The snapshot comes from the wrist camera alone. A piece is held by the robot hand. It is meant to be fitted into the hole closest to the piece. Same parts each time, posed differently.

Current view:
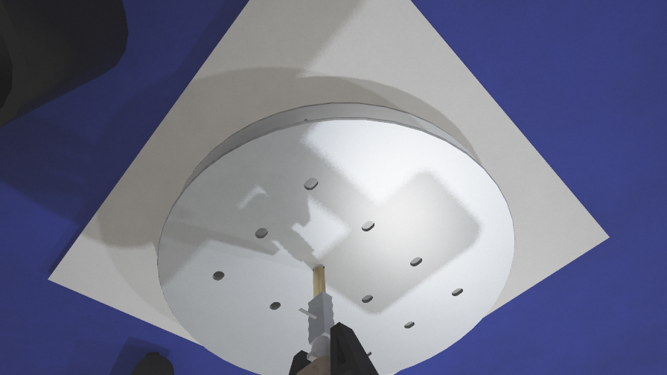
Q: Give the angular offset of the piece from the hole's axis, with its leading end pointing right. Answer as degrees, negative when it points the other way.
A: 0
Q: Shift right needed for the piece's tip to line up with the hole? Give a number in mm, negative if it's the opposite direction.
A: 0
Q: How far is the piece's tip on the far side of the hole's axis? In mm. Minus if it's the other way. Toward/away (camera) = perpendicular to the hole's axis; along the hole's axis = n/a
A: 0
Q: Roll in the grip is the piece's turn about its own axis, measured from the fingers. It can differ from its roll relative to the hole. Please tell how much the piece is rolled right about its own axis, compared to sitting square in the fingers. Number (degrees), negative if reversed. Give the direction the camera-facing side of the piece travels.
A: 0
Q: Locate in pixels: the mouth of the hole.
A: (318, 268)
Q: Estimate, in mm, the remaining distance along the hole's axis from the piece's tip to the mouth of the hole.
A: 1 mm

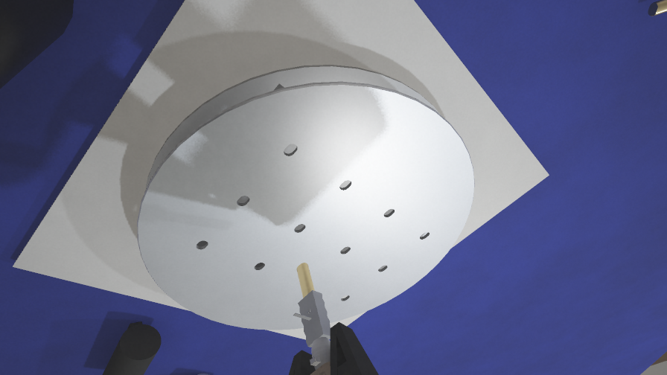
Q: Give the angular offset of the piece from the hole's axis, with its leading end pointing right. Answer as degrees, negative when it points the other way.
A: -2
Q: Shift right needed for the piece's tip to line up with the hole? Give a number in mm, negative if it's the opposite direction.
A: 2
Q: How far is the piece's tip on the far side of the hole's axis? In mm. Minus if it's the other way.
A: 3
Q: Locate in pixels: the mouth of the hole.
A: (299, 228)
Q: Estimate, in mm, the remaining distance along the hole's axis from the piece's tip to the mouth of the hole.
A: 17 mm

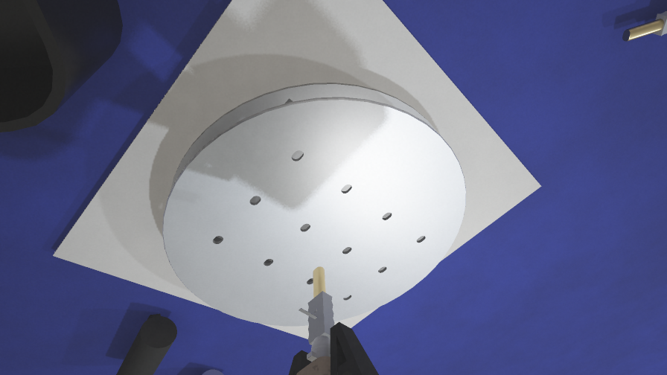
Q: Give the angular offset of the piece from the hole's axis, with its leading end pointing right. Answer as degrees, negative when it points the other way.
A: 6
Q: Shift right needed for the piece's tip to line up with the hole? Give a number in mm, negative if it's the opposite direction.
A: -2
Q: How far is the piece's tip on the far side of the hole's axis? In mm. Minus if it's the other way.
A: -3
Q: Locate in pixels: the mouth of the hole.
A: (305, 227)
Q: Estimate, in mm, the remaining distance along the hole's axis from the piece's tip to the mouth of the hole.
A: 28 mm

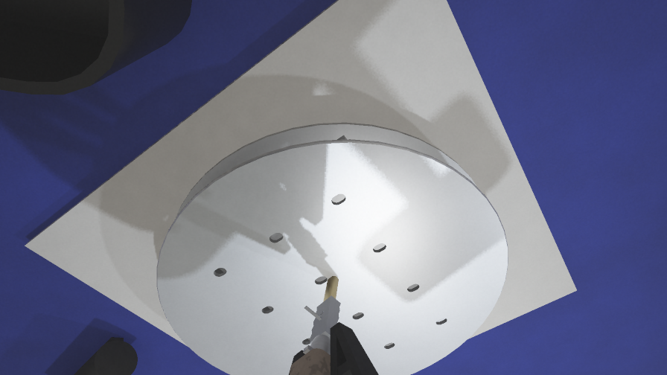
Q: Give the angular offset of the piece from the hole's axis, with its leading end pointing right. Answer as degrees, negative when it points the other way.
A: 10
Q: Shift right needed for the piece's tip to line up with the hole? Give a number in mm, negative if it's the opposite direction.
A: -5
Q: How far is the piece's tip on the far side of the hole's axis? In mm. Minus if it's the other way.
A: 0
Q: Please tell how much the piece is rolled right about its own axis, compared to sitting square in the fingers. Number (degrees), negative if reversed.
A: 0
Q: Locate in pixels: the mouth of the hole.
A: (320, 280)
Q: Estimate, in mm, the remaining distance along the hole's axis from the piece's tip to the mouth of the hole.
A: 1 mm
